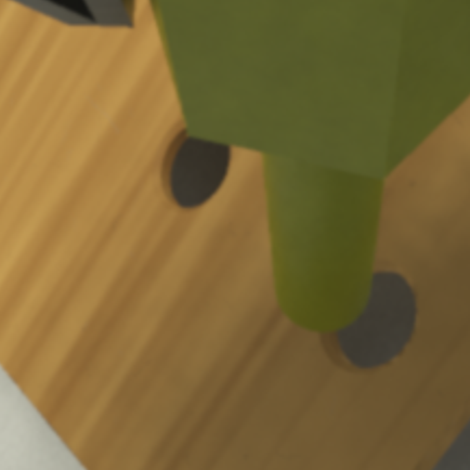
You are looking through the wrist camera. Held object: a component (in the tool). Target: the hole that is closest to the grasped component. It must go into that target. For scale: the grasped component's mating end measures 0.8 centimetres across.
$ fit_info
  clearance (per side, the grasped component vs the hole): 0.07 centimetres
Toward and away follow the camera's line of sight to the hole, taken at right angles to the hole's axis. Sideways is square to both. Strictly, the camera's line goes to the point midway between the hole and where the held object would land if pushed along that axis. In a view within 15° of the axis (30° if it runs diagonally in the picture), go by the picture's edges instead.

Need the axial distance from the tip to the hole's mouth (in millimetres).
8.9 mm

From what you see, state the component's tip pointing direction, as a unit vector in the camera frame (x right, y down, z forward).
[0.01, 0.25, 0.97]

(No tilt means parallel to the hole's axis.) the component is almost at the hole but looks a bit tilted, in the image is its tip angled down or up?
its tip is angled down.

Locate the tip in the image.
(322, 286)

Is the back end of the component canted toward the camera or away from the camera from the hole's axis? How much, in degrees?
Toward, 29.1°

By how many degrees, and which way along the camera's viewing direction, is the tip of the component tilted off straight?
29.1° away from the camera

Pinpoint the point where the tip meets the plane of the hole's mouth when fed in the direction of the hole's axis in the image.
(377, 310)

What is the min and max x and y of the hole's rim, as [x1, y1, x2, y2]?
[324, 265, 412, 366]

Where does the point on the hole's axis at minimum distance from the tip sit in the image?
(312, 292)

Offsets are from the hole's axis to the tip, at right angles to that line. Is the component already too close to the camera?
Yes

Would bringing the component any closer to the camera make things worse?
Yes

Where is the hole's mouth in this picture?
(367, 315)

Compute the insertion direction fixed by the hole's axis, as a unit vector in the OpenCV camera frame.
[0.56, 0.16, 0.81]
